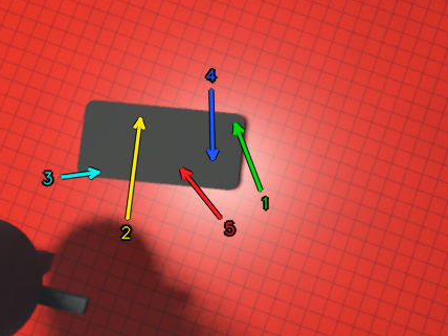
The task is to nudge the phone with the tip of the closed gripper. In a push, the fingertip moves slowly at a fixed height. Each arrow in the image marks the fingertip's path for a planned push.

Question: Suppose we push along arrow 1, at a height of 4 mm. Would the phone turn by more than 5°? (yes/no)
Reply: yes

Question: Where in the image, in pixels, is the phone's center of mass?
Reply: [162, 145]

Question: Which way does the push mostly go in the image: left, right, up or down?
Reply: up

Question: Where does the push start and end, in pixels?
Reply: From [260, 189] to [235, 124]
